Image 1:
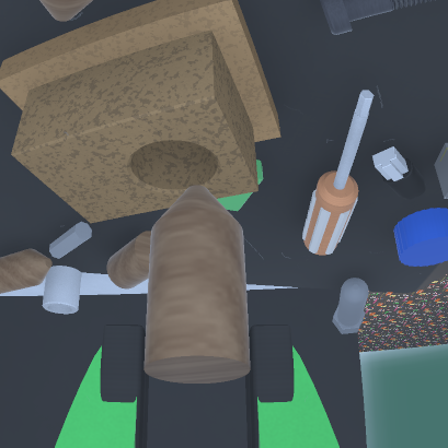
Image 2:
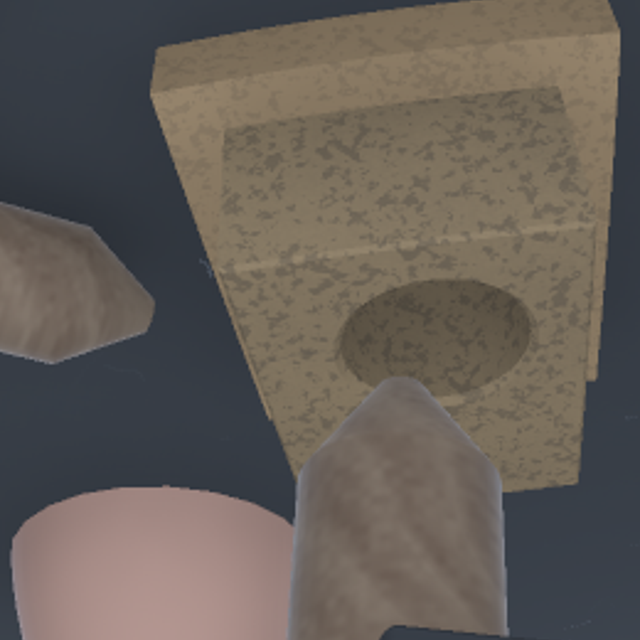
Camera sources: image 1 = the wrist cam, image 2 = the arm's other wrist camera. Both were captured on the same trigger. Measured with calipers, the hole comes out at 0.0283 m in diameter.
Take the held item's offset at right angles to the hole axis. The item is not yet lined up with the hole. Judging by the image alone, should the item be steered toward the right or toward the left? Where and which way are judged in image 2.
Toward the right
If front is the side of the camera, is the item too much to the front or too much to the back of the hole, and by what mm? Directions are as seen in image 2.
Too much to the front, 9.8 mm.
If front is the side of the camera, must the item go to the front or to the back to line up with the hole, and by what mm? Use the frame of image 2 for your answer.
To the back, 9.8 mm.
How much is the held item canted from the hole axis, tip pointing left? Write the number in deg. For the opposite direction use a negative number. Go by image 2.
-5
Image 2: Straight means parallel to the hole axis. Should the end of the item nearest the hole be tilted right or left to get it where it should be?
left
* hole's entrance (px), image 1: (173, 169)
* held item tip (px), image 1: (197, 191)
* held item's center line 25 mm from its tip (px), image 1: (197, 267)
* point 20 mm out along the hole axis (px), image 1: (172, 223)
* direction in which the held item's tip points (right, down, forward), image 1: [0.00, -0.86, 0.50]
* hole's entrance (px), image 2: (437, 348)
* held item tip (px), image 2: (400, 390)
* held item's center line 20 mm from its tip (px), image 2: (398, 522)
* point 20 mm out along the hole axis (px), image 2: (451, 463)
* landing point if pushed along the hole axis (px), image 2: (392, 309)
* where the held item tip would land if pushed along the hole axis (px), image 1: (197, 153)
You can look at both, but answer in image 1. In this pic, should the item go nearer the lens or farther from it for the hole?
Farther
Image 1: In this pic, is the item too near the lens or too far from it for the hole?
Too near
